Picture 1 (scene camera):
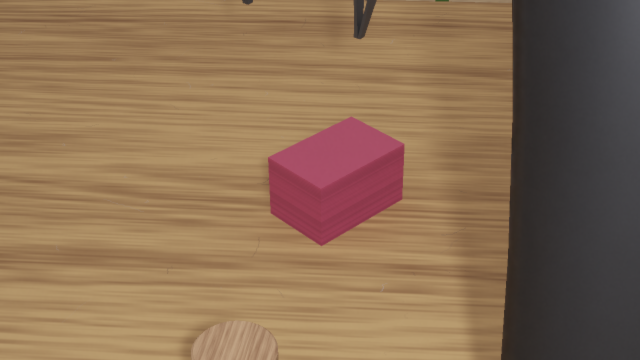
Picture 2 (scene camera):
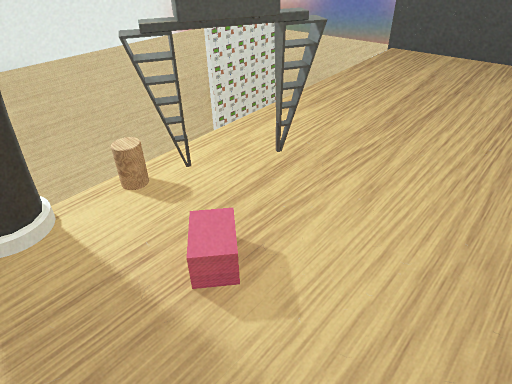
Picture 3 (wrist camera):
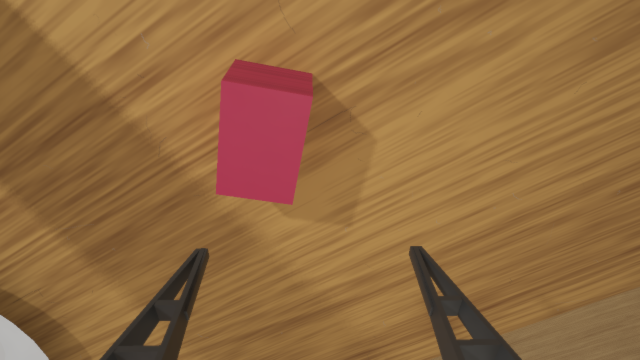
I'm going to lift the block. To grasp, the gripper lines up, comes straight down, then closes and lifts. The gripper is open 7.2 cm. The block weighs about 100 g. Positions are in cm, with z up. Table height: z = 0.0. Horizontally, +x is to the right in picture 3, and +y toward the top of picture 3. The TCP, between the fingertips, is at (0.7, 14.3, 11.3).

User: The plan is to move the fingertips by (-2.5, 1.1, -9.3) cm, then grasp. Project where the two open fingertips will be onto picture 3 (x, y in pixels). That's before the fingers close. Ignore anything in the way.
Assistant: (198, 120) and (328, 120)

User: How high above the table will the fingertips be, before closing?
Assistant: 2.0 cm

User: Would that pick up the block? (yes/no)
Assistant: yes
